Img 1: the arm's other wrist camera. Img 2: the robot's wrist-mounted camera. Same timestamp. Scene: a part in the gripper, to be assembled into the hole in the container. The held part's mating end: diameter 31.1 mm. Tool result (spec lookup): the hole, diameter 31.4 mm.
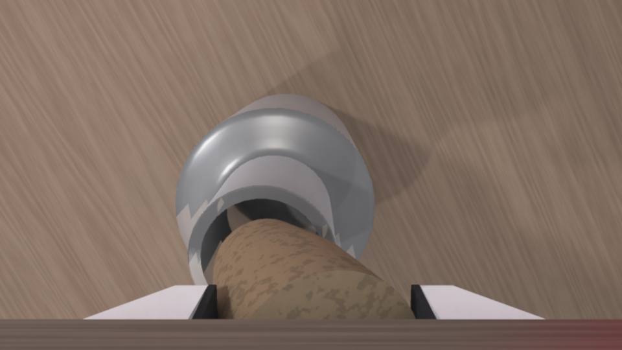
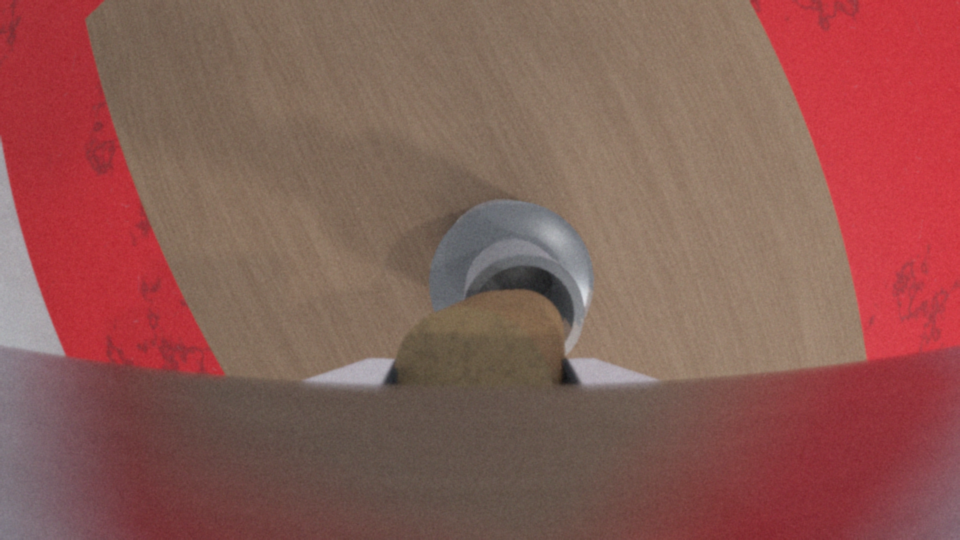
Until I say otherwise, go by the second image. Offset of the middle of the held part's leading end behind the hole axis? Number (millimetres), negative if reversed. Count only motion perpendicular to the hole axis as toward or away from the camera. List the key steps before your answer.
The second image: leading end at [522, 330], hole at [523, 316]
The first image: leading end at [264, 267], hole at [262, 258]
Let g be the gap along the axis, d the offset away from the second image's camera, and s the offset to the right in the second image
s ≈ -1.7 mm
In the second image it looks 3.7 mm out along the axis: 0.27 g + 0.96 d + 0.02 s = 3.7
In the first image it looks 1.8 mm out along the axis: 0.34 g - 0.78 d + 0.52 s = 1.8
Solving: g = 10.2 mm, d = 1.0 mm
Final answer: +1.0
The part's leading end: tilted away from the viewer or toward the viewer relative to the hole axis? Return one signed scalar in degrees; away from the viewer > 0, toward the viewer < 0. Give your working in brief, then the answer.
Leading end at [522, 330]
30 mm back along its center line: [492, 364]
If it were straight, that would be at [533, 368]
The difference has a component of 14.4 px toward the viewer
At about 4.16 px/mm, that's 14.4 / 4.16 = 3.5 mm
Its back end leans asin(3.5 / 30) = 7° that way, so its leading end points away from the viewer
Final answer: +7
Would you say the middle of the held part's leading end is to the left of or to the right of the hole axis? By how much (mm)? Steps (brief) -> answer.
Leading end at [522, 330], hole at [523, 316]
Gap along the axis ≈ 10.4 mm
Pushed straight in, it lands at [519, 321]
Its miss has a component of 5.7 px to the left
Scale that way ≈ 3.29 px/mm
Offset = 5.7 / 3.29 = 1.7 mm
Final answer: 1.7 mm left
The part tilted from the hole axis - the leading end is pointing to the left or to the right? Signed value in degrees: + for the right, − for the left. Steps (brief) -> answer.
Leading end at [522, 330]
30 mm back along its center line: [492, 364]
If it were straight, that would be at [533, 368]
The difference has a component of 38.0 px to the left
At about 4.47 px/mm, that's 38.0 / 4.47 = 8.5 mm
Its back end leans asin(8.5 / 30) = 16° that way, so its leading end points to the right
Final answer: +16
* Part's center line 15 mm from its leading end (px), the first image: [280, 292]
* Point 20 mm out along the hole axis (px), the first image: [254, 289]
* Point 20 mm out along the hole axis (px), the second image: [530, 335]
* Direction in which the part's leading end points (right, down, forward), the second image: [0.30, -0.13, 0.94]
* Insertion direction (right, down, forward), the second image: [0.00, -0.16, 0.99]
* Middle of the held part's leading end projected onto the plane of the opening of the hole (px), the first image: [267, 253]
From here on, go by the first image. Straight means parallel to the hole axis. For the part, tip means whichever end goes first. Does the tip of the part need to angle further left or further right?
Further right
